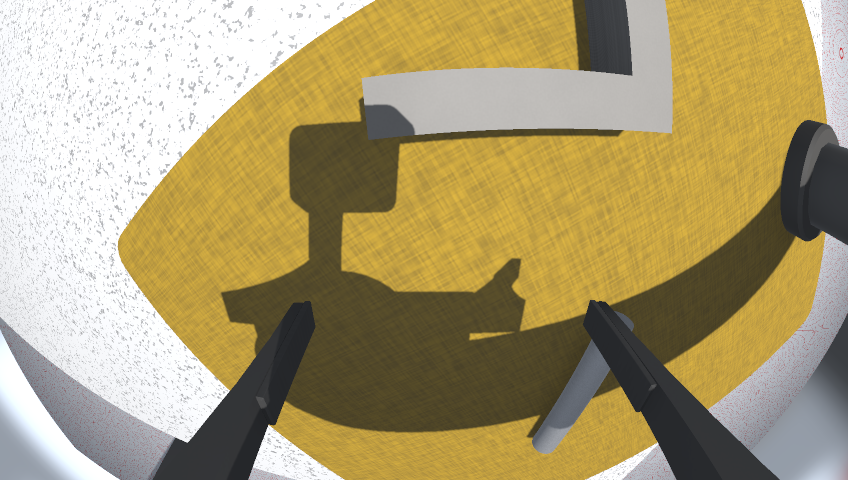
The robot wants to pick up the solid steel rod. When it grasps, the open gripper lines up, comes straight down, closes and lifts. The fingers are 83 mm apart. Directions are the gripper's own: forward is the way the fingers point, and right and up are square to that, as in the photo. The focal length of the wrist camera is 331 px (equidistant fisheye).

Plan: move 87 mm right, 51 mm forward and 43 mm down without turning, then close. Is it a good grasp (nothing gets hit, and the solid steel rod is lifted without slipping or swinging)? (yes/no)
yes
